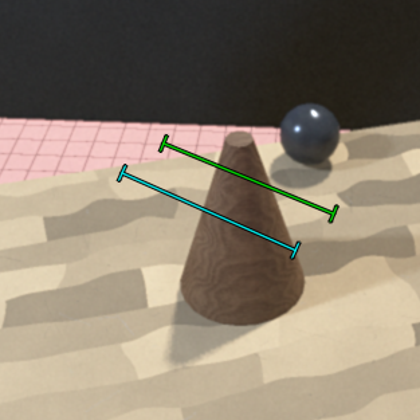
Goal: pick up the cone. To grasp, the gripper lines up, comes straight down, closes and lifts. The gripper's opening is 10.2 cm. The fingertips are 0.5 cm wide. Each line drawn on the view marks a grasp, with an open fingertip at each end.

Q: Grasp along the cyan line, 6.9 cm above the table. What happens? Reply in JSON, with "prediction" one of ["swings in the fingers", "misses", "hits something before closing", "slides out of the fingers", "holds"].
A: {"prediction": "misses"}
